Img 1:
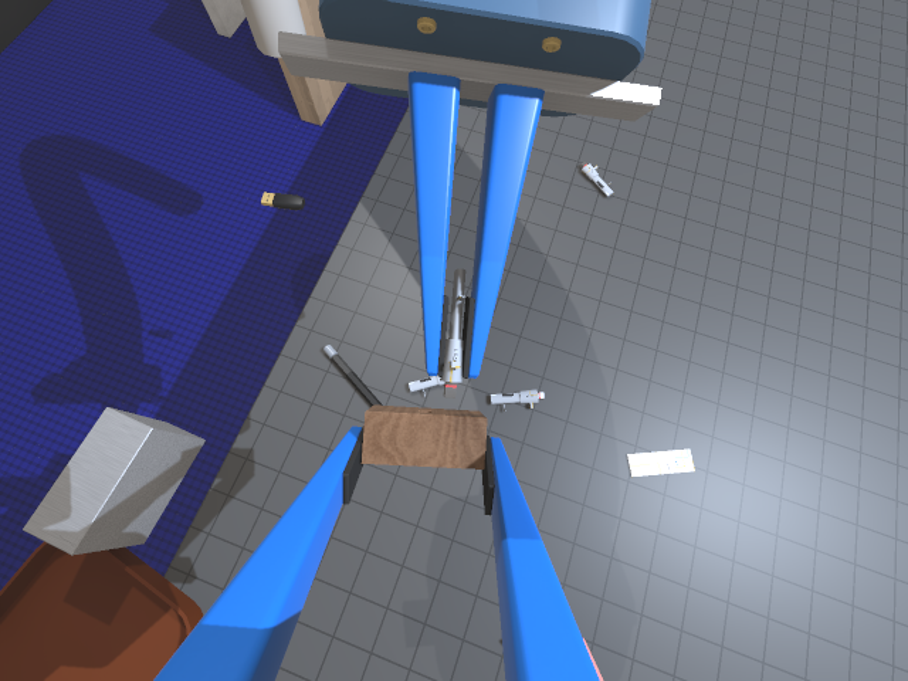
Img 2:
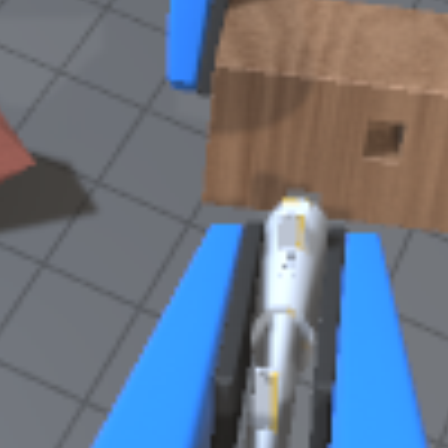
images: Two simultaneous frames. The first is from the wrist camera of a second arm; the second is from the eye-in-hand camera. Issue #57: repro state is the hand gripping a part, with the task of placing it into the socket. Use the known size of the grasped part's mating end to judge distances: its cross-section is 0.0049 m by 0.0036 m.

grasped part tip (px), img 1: (449, 397)
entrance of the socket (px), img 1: (425, 411)
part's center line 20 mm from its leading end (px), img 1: (454, 339)
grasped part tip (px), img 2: (303, 207)
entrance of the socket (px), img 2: (384, 142)
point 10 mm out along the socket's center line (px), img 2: (381, 201)
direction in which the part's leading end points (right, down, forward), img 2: [0.04, -0.48, 0.87]
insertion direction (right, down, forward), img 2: [0.02, -0.48, 0.88]
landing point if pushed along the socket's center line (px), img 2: (306, 181)
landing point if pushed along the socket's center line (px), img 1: (448, 410)

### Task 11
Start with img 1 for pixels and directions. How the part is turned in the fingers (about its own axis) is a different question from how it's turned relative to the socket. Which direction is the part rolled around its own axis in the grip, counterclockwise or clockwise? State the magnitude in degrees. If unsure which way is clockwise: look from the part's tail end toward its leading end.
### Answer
Hard to tell from this view: probably between 20° clockwise and 10° counterclockwise. I'd look again from closer, or from another side.

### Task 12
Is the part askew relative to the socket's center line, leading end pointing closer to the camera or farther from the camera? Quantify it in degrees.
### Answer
1° closer

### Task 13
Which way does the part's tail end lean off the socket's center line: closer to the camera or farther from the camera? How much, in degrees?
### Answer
1° farther

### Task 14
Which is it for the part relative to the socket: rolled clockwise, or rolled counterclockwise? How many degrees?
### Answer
Can't tell exactly from this view: probably between 10° clockwise and 20° counterclockwise. I'd look again from closer, or from another side.

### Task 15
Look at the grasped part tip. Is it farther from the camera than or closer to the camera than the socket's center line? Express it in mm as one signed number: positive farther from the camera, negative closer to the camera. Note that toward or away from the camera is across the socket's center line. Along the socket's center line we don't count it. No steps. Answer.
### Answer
7

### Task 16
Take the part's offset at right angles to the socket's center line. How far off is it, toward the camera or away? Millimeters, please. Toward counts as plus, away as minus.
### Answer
-7 mm

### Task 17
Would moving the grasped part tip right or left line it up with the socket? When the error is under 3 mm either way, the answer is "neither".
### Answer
left

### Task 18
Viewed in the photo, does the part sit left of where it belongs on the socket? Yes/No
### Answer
No

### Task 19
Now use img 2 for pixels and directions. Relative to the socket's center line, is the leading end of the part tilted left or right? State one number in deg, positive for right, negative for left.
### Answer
1

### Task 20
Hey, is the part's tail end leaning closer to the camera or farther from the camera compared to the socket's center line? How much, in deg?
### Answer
1° farther
